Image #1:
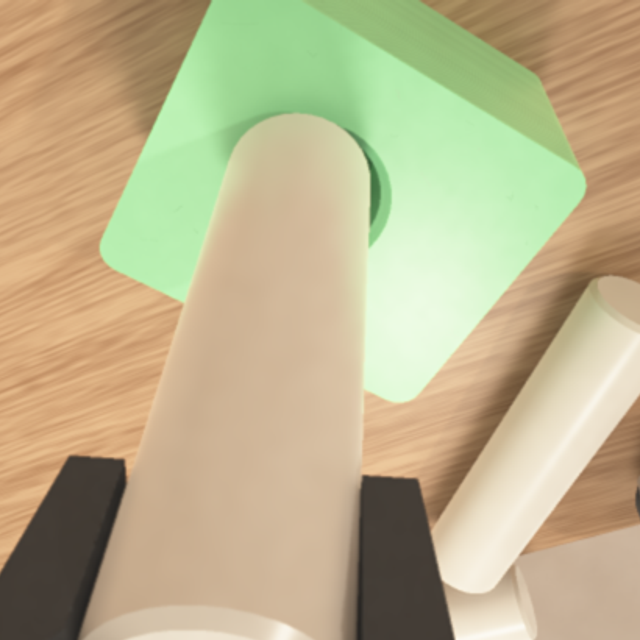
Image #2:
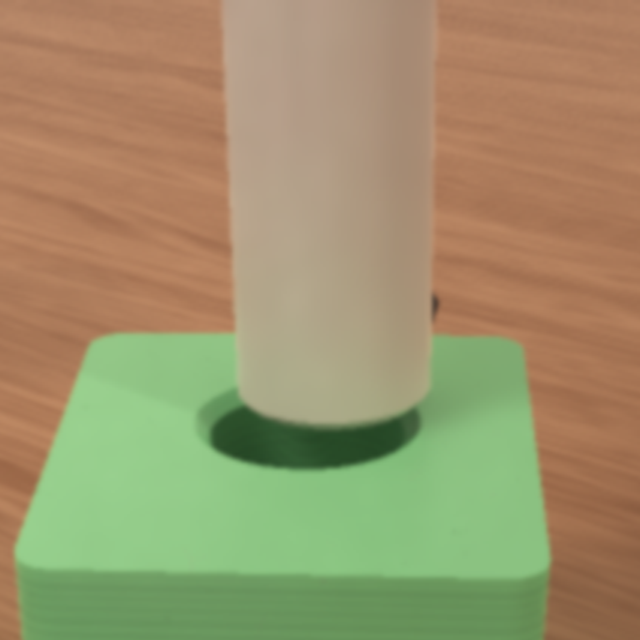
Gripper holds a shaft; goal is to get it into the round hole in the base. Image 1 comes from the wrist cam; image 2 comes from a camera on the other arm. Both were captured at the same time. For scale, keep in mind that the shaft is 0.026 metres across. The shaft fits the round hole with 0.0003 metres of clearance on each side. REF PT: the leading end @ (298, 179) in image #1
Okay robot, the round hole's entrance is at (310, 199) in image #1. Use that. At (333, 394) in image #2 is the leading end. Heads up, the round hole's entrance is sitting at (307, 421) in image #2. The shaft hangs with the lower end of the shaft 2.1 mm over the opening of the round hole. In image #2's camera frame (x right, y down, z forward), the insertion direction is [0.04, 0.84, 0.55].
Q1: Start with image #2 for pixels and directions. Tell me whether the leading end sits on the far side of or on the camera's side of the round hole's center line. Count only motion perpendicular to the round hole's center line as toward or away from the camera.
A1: far side
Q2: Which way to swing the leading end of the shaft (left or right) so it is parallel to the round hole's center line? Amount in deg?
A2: 2° left
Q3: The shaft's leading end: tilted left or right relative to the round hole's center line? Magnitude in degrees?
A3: 2° right
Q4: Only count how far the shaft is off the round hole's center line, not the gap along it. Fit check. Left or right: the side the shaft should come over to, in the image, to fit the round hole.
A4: Left
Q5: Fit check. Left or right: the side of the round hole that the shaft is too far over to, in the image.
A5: Right
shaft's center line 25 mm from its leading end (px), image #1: (287, 250)
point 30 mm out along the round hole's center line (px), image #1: (301, 284)
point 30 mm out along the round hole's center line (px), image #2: (308, 202)
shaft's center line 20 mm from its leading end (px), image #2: (331, 251)
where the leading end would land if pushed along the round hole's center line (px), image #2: (333, 408)
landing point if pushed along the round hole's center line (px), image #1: (299, 174)
